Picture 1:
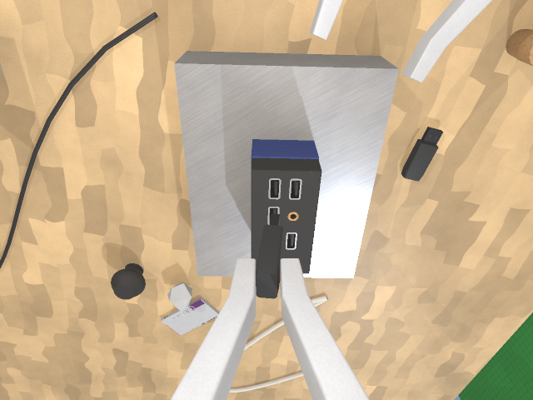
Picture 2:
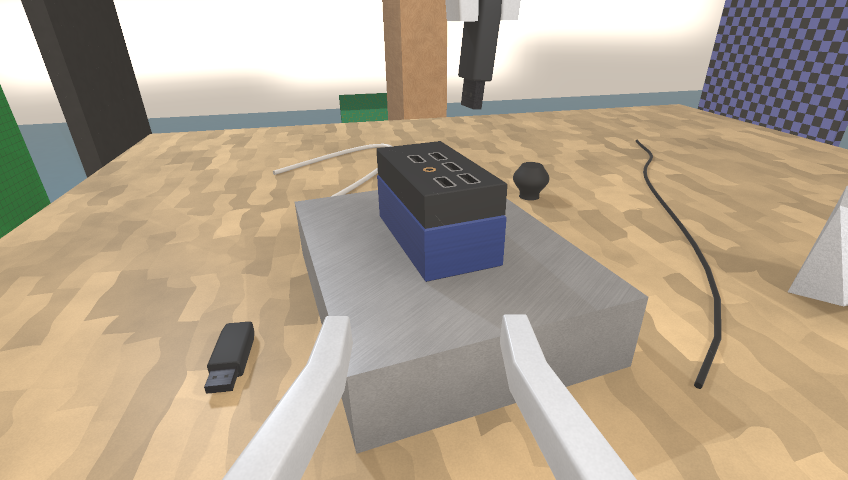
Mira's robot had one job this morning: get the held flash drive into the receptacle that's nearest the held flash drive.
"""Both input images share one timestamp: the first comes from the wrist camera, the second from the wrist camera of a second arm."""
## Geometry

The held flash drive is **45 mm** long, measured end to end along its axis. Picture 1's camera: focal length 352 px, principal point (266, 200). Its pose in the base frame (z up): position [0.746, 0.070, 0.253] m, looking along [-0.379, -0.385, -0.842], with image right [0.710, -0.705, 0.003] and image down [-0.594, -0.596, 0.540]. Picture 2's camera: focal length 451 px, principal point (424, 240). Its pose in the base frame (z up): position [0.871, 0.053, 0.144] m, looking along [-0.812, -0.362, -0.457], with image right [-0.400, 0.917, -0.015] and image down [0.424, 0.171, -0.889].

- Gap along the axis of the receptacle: 33 mm
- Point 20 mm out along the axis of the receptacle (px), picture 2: (469, 137)

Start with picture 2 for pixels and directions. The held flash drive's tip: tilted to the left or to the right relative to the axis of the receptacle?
Left

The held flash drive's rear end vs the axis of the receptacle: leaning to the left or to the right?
Right
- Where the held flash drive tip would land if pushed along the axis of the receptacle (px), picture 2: (468, 178)
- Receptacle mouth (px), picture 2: (468, 178)

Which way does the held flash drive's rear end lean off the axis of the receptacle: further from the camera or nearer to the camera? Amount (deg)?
Further, 2.8°

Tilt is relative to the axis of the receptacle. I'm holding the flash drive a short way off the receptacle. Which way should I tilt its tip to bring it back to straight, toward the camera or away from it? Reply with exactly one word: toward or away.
away
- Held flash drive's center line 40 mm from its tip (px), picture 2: (483, 7)
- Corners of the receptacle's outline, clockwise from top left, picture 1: (270, 179), (279, 180), (278, 198), (270, 197)

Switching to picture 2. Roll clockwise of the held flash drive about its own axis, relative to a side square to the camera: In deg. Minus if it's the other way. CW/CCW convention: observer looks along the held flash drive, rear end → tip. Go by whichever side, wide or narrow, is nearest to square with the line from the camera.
-28.8
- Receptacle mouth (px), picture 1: (274, 189)
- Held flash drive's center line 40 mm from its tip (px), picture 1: (267, 278)
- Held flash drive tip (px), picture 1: (275, 222)
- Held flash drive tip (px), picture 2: (470, 107)
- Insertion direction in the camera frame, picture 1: [0.00, -0.54, 0.84]
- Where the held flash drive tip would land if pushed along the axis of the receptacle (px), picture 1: (274, 189)
